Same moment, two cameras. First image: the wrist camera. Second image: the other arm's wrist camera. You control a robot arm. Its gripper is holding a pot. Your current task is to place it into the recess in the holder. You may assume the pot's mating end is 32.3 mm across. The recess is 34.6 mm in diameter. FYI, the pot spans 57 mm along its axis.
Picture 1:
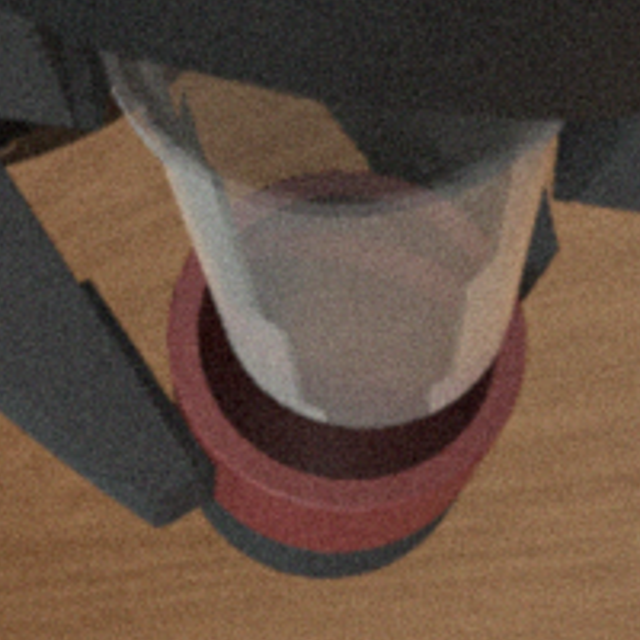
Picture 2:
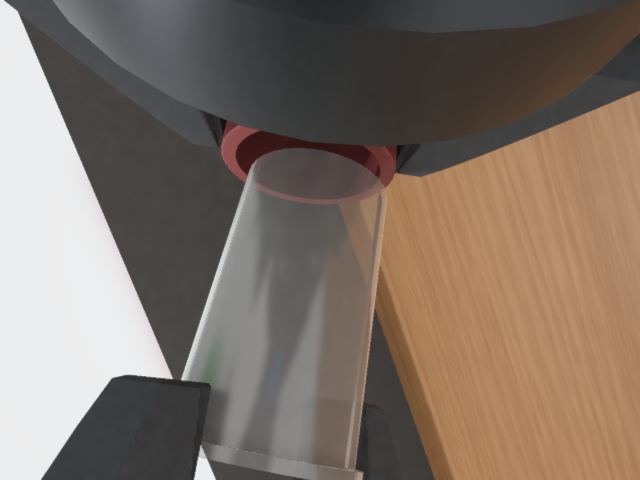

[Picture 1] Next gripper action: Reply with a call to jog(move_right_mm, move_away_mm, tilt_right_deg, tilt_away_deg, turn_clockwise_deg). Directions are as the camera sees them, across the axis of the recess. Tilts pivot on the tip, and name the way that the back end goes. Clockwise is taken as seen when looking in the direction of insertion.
jog(-0.8, -3.2, 7, 0, 0)
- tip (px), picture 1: [366, 288]
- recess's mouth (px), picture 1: [348, 333]
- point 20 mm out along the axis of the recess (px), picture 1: [364, 267]
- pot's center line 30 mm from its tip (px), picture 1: [358, 160]
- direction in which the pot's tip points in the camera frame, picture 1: [0.03, 0.30, 0.95]
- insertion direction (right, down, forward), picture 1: [-0.08, 0.28, 0.96]
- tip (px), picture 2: [317, 191]
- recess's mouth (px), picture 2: [307, 168]
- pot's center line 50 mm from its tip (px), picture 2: [267, 419]
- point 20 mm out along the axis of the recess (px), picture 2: [297, 246]
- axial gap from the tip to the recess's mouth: 7 mm
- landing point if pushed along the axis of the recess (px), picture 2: [320, 166]
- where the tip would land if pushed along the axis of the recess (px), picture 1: [361, 309]
